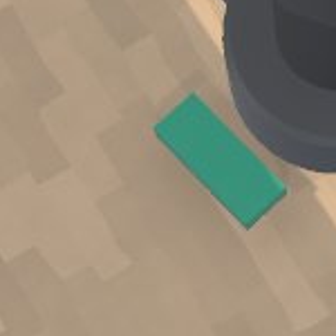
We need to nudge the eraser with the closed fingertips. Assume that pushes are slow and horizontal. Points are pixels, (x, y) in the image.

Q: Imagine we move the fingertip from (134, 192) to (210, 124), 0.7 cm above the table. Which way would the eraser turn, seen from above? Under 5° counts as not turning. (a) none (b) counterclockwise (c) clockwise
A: c
